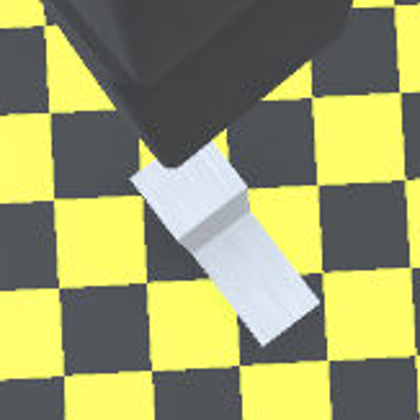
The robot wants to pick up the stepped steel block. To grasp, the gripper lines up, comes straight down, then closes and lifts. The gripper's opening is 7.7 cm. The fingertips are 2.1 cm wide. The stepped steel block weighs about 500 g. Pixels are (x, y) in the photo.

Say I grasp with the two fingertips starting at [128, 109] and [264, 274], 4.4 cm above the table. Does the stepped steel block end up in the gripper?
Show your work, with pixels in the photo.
Way in: clear.
The fingers overlap it by 2.2 cm from their tips.
Width at the pads: 2.6 cm
Once gripped, the pads press on it head-on.
Weight: about 500 g
Center of mass: [211, 217], 0.8 cm horizontally from the middle of where it's gripped
The pads can hold that.
Answer: Yes.
